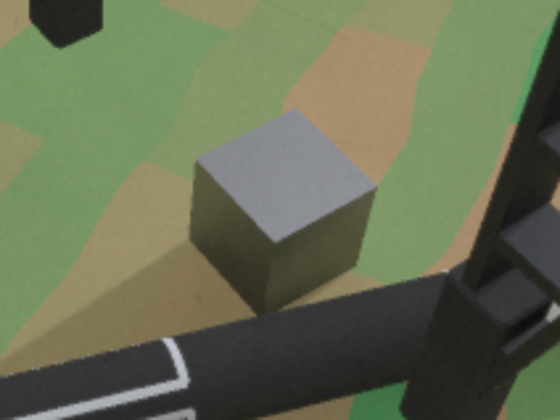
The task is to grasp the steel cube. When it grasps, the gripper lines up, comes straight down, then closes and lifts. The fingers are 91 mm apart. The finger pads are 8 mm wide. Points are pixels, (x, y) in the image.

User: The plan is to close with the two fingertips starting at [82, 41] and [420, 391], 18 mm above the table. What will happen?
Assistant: It's held firmly, and lifts cleanly.
